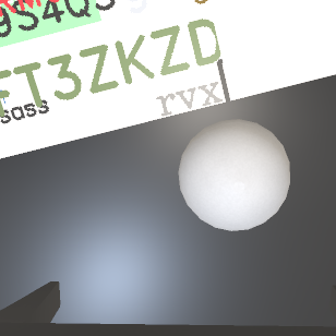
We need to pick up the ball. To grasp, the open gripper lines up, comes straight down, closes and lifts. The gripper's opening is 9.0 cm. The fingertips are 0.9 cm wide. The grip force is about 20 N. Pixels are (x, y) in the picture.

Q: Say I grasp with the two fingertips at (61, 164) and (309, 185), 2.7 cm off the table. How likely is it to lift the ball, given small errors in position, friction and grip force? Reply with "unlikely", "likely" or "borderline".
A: borderline
